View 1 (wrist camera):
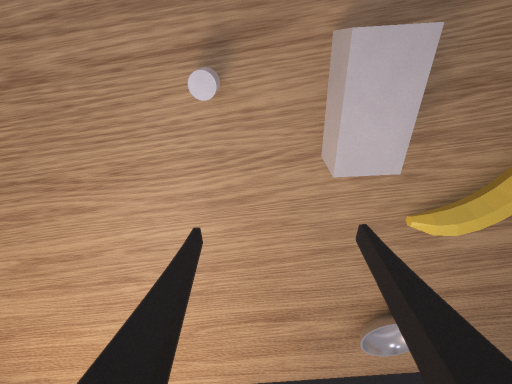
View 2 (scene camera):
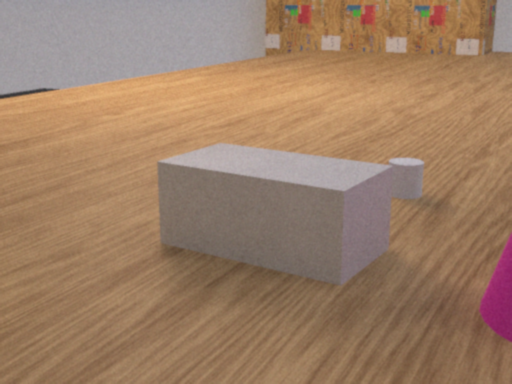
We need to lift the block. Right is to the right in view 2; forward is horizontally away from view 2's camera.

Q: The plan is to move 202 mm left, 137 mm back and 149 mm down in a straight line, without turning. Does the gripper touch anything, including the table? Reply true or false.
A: true
